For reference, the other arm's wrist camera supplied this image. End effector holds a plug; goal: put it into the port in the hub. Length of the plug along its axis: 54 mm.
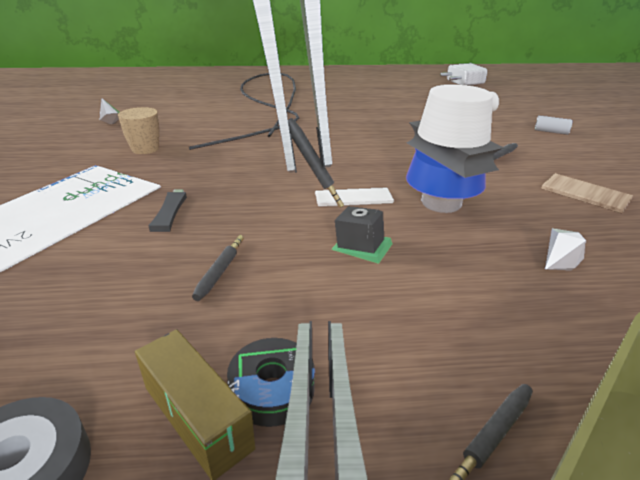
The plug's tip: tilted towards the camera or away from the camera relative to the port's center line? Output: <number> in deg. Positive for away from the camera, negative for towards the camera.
-3
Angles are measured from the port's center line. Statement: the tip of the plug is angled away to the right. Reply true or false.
true
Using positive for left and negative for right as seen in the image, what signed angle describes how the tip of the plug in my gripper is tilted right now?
-25°
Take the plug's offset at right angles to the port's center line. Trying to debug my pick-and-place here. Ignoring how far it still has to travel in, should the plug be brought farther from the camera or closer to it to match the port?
Closer
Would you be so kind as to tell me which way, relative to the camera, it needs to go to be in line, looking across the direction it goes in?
Toward the camera
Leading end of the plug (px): (341, 206)
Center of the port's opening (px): (359, 212)
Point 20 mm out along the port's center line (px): (357, 178)
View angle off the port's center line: 63 degrees
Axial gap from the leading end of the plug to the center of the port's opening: 3.4 mm
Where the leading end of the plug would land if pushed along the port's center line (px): (342, 211)
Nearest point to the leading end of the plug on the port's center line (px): (359, 206)
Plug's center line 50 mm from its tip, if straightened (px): (332, 114)
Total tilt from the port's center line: 25 degrees
